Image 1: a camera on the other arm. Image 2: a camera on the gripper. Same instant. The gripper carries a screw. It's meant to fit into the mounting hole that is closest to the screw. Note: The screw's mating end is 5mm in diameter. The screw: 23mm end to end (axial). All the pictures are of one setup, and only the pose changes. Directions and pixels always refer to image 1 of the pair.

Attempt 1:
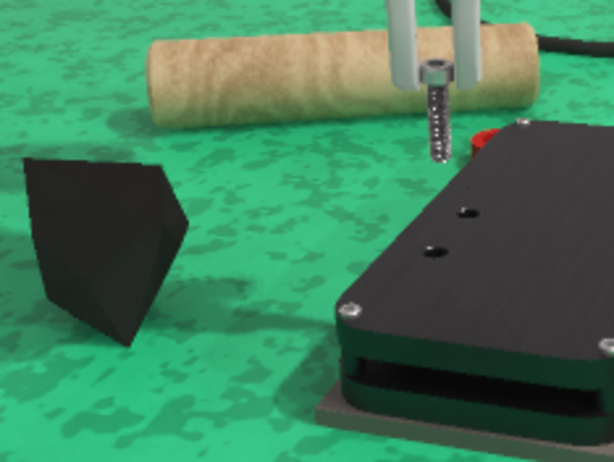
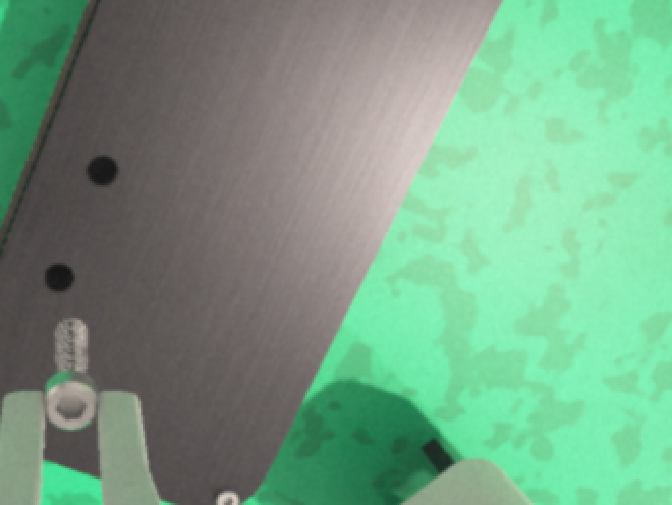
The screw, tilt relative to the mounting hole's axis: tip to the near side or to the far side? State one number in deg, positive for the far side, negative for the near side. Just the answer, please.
+3
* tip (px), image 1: (440, 158)
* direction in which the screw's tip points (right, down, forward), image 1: [0.00, 0.90, 0.43]

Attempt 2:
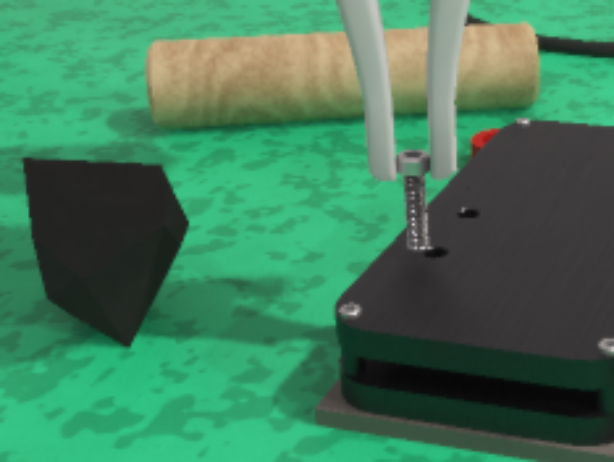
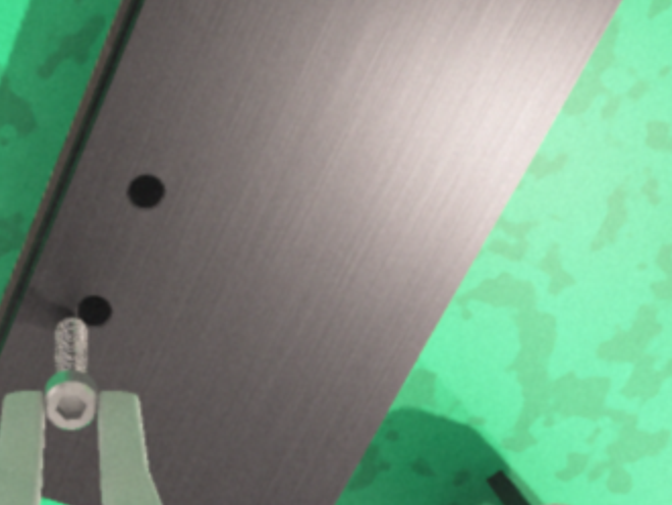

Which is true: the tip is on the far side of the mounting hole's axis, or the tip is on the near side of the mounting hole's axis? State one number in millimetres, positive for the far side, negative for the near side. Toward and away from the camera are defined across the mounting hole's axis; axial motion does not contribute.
-2

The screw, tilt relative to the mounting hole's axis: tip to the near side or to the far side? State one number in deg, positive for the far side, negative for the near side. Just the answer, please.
0
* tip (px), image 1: (418, 246)
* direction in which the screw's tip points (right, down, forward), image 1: [0.00, 0.93, 0.37]

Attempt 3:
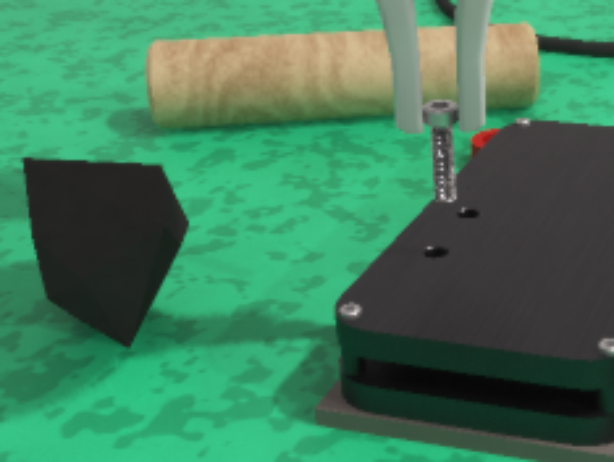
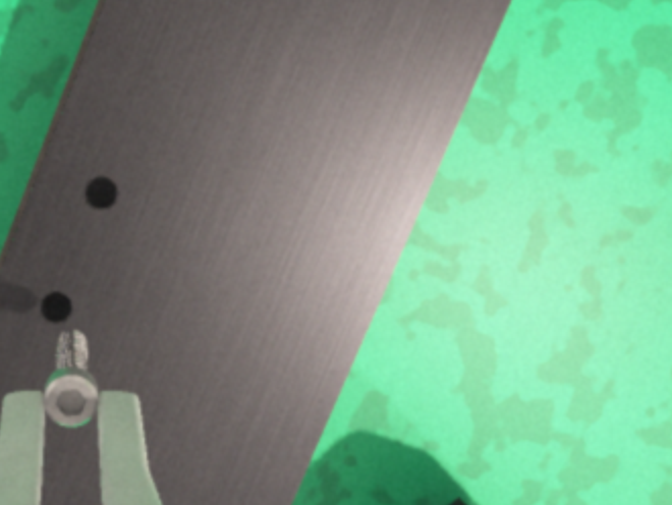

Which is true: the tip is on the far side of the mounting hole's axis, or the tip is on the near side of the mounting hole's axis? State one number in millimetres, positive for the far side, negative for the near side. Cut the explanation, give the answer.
-2

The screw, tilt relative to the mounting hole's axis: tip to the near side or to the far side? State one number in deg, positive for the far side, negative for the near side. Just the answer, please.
+3
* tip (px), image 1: (445, 198)
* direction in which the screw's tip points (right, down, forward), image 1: [0.00, 0.91, 0.42]

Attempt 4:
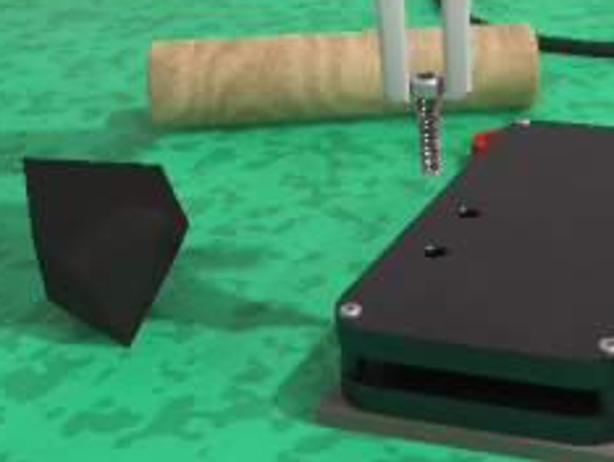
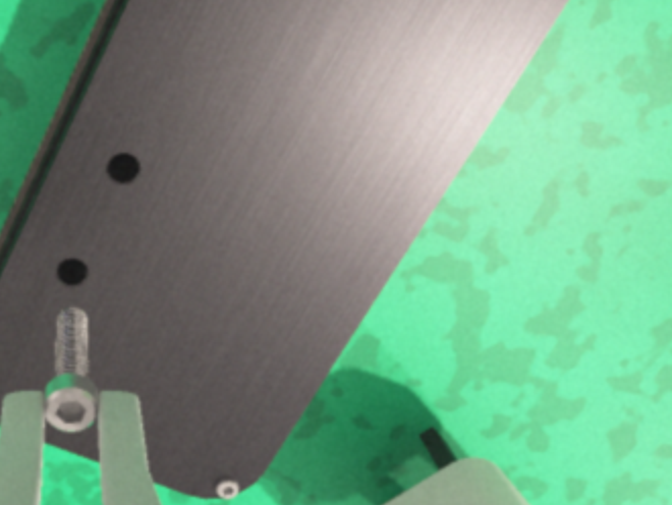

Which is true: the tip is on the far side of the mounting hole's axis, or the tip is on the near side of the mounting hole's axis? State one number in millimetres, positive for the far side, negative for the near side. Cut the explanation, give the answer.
+2

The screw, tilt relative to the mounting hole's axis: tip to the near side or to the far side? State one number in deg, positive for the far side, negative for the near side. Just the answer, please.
+4
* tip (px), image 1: (431, 169)
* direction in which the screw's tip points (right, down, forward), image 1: [0.00, 0.90, 0.43]

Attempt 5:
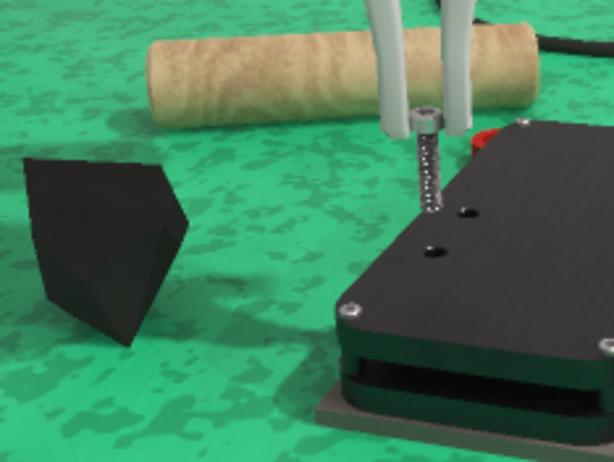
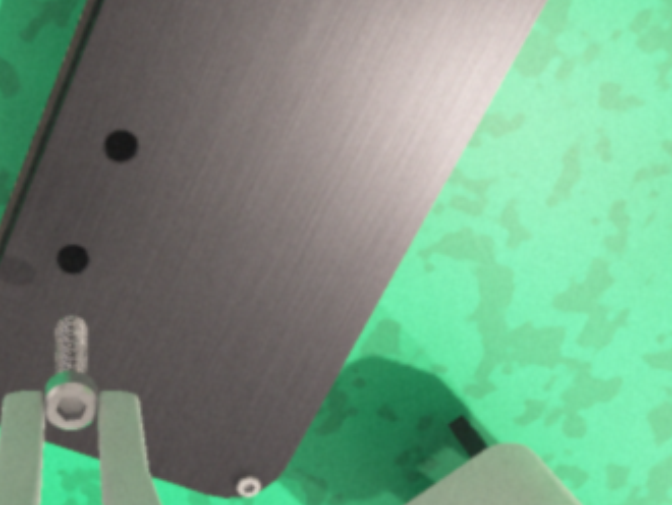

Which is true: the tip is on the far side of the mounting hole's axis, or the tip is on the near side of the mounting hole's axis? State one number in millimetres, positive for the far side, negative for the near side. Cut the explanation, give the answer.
-6

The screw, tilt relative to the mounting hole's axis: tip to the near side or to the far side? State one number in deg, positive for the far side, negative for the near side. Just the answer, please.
0
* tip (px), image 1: (431, 207)
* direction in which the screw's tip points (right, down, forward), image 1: [0.00, 0.93, 0.37]

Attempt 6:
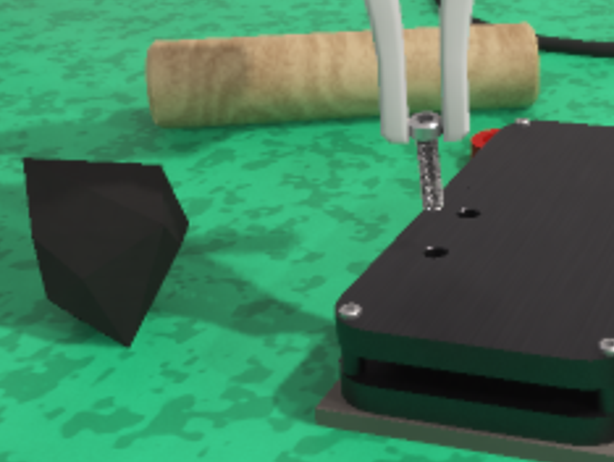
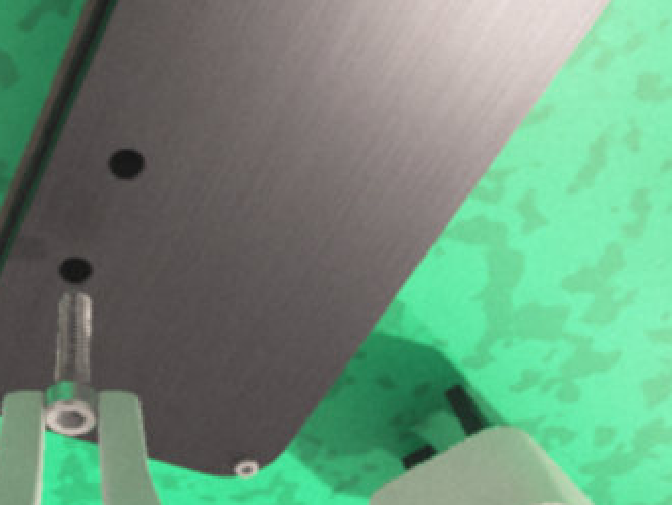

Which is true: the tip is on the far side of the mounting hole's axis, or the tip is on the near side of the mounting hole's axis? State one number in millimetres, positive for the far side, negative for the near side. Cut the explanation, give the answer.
+2

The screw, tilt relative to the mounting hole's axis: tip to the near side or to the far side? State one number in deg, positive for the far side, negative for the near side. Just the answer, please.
+8
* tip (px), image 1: (433, 205)
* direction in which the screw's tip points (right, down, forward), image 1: [0.02, 0.87, 0.49]
